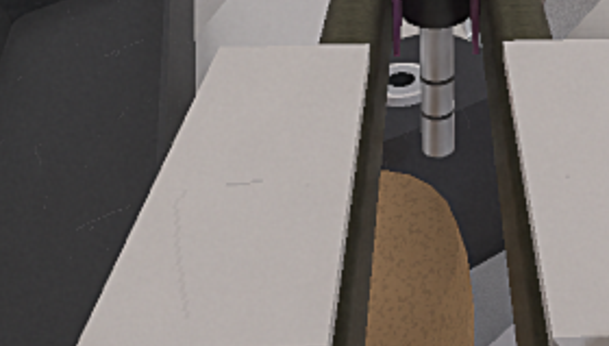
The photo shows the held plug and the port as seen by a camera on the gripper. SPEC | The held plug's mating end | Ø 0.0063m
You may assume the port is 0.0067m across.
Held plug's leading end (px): [438, 151]
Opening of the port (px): [400, 79]
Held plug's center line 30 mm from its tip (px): [436, 12]
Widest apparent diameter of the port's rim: 29 px
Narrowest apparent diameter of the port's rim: 15 px
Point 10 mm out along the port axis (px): [398, 41]
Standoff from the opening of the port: 2.4 mm
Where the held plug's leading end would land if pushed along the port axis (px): [438, 161]
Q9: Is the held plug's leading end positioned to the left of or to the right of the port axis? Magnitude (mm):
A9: Right, 7.1 mm
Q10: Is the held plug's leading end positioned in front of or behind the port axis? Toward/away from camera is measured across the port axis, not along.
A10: In front
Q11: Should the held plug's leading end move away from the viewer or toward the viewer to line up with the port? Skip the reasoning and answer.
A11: Away
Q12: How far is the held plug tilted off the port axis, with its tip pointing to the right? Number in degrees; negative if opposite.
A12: -1
